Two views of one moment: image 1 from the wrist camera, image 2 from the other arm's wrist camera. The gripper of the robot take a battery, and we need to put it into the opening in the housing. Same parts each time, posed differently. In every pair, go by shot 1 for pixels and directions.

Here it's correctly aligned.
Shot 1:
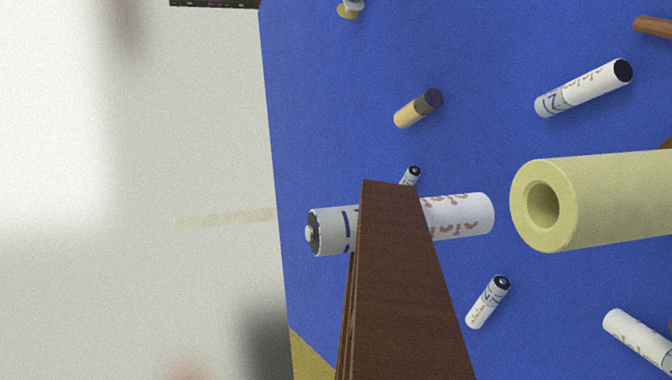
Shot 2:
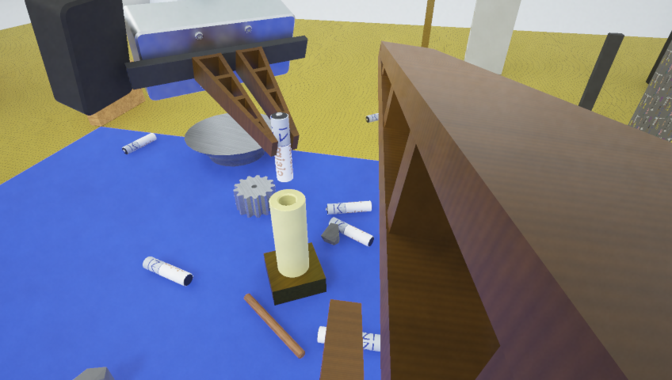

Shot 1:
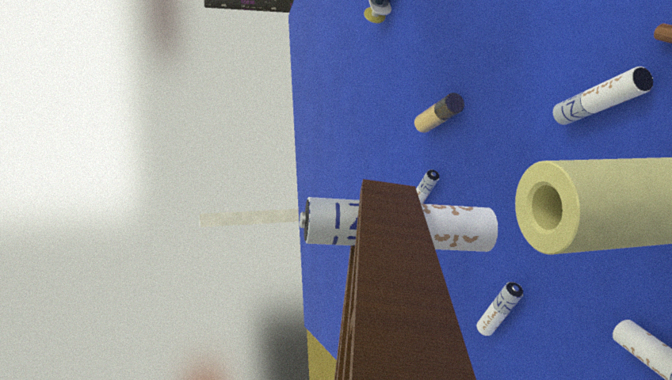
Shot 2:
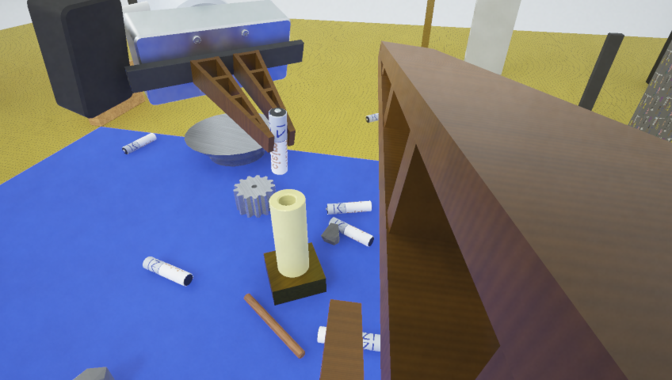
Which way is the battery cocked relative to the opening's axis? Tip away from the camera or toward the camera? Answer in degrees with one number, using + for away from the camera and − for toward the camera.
-6.0
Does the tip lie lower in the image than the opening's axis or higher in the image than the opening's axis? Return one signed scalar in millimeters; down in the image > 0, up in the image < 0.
5
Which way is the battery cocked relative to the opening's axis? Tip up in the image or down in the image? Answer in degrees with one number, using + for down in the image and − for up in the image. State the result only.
6.4
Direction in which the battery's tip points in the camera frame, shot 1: [0.99, 0.06, 0.15]
